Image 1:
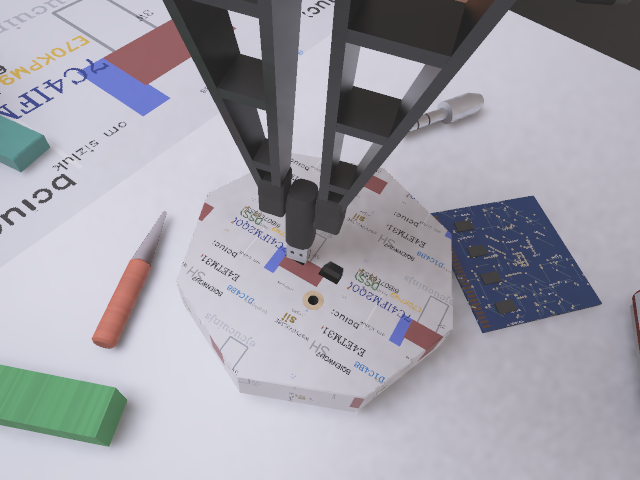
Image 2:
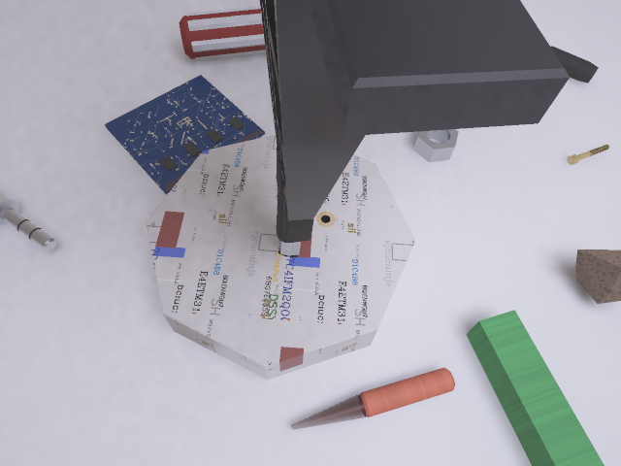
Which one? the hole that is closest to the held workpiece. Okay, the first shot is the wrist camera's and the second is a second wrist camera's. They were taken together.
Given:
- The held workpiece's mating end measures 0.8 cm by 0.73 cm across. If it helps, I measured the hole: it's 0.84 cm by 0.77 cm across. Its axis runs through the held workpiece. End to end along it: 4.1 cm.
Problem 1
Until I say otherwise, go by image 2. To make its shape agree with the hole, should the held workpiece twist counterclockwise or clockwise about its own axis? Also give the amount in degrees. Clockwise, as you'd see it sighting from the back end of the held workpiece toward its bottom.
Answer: Clockwise, 12°

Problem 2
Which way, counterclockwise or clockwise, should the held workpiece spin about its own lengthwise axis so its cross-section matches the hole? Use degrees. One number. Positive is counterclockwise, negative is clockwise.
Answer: -12

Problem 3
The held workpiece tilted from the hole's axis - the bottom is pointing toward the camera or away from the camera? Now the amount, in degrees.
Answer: 0°

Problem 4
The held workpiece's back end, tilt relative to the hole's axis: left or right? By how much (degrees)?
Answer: Right, 3°

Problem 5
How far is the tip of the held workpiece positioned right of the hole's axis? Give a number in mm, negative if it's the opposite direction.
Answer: 0.0

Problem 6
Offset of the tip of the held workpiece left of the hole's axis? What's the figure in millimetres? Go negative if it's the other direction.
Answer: 0.0

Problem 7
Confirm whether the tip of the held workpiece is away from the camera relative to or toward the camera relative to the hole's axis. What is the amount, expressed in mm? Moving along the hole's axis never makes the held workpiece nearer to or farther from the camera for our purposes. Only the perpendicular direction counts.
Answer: 0.0 mm

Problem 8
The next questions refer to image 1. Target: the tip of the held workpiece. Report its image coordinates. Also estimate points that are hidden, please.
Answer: (299, 252)

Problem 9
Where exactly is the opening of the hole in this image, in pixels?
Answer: (299, 253)

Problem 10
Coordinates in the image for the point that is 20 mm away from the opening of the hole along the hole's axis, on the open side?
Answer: (302, 224)

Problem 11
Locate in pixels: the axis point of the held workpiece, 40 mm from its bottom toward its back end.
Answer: (303, 192)

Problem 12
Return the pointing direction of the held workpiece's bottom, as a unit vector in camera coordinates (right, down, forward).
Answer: [-0.07, 0.51, 0.86]

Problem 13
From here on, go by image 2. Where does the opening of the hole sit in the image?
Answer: (288, 247)

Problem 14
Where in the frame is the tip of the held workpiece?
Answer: (288, 247)

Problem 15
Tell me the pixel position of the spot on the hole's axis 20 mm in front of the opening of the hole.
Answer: (288, 220)

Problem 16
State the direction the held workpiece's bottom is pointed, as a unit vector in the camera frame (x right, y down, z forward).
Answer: [-0.09, 0.53, 0.84]

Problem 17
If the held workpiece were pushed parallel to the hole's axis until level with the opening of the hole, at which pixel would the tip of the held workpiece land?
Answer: (288, 247)

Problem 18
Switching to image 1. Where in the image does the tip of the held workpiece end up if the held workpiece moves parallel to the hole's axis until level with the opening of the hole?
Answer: (299, 253)

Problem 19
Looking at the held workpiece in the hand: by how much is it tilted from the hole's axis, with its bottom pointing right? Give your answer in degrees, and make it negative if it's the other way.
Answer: +1
